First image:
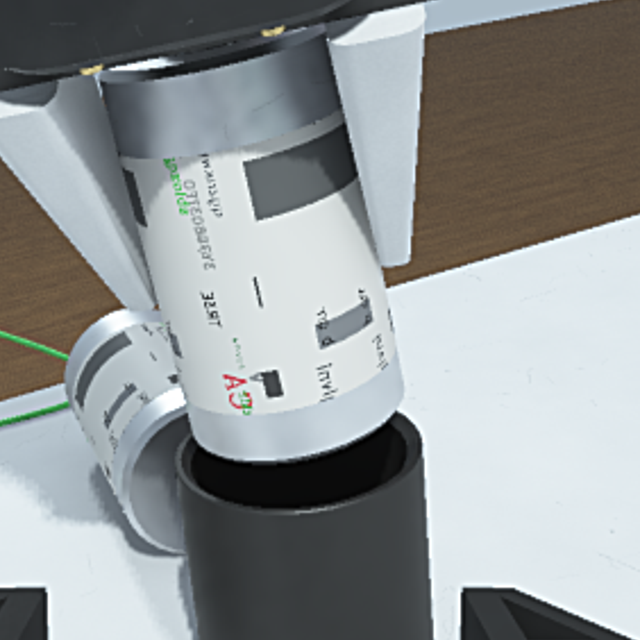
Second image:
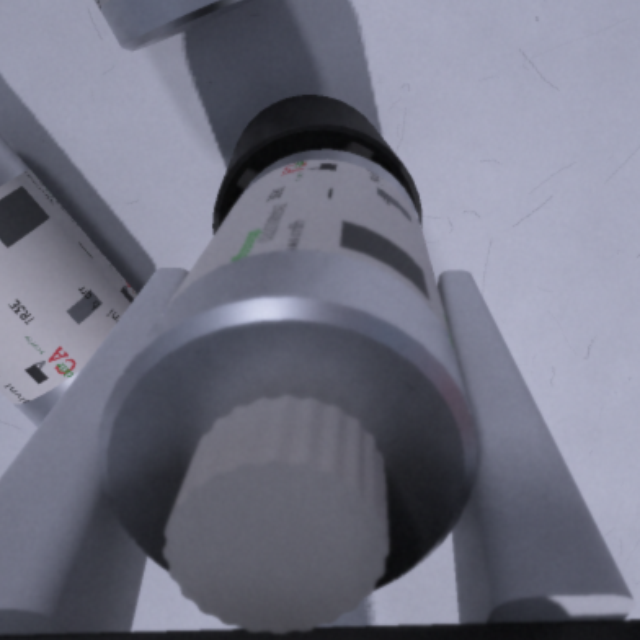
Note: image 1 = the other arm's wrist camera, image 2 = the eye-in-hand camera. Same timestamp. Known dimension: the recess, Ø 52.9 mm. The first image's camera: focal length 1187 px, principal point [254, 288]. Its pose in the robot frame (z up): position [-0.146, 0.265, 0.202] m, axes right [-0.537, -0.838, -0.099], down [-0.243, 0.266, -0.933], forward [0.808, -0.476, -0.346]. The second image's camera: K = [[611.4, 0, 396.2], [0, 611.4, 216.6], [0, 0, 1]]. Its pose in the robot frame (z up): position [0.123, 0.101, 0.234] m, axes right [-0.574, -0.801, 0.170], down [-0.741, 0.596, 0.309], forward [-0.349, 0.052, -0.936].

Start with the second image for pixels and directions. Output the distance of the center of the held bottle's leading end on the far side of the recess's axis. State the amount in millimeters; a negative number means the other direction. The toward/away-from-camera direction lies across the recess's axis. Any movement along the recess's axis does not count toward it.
0.6

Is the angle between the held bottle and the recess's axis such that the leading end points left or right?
right

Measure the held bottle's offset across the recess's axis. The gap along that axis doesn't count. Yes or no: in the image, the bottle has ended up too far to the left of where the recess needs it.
No

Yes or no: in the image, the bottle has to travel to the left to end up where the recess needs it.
Yes
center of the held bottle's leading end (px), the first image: [299, 412]
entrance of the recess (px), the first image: [297, 446]
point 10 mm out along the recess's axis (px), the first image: [293, 409]
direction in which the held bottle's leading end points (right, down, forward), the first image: [0.22, 0.92, 0.34]
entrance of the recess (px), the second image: [320, 228]
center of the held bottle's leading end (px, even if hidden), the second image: [327, 240]
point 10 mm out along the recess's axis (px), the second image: [322, 239]
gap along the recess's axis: 9.4 mm
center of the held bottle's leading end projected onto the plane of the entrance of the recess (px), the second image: [325, 229]
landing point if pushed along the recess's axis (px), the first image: [302, 447]

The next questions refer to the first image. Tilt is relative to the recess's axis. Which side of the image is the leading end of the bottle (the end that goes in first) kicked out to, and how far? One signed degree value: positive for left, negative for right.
-7°

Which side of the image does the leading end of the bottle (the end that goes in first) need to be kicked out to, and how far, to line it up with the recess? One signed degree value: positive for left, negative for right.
7°
